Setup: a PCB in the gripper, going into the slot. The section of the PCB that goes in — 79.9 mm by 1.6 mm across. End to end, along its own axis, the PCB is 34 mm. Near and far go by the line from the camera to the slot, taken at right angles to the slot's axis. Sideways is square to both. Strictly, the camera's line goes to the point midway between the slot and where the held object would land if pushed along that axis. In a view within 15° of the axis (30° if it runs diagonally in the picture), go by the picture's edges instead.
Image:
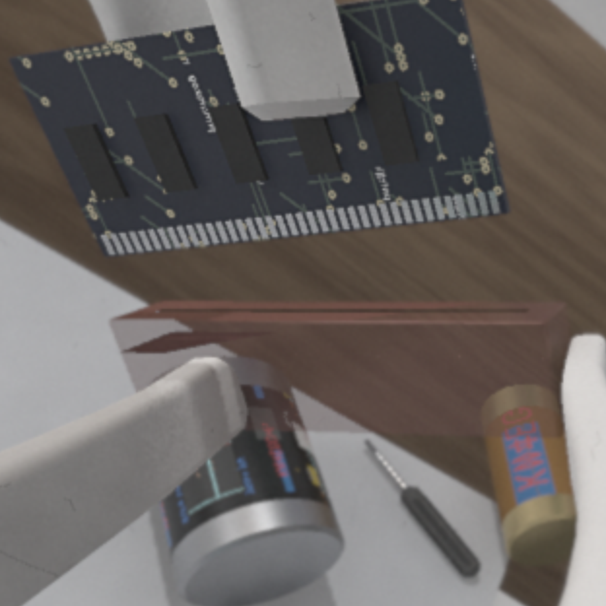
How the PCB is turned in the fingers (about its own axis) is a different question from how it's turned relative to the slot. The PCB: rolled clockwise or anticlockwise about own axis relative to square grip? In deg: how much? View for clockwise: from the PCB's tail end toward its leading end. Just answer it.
28 deg anticlockwise
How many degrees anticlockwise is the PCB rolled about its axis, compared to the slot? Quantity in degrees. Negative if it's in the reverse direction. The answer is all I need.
1
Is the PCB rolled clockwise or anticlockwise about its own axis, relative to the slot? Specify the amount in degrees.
1 deg anticlockwise
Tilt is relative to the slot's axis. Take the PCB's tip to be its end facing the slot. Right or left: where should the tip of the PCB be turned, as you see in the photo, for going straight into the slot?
left
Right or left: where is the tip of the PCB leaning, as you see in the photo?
right
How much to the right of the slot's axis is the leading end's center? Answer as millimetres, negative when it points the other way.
-3
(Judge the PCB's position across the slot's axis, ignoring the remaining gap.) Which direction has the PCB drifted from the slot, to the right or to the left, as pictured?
It has drifted to the left.
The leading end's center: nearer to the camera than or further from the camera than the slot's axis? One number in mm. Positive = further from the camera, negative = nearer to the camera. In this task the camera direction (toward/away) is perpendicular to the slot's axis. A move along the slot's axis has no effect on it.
-9
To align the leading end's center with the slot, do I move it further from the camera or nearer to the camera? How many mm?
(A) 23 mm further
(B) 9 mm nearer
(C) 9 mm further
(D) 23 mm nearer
C
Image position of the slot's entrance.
[336, 310]
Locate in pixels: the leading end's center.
[298, 236]
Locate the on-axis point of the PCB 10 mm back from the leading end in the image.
[278, 178]
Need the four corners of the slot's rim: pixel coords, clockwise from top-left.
[157, 311], [167, 308], [526, 309], [521, 313]
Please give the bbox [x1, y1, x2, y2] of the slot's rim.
[157, 308, 526, 313]
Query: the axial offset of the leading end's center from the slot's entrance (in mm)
17
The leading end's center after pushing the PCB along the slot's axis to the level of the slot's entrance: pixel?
[322, 324]
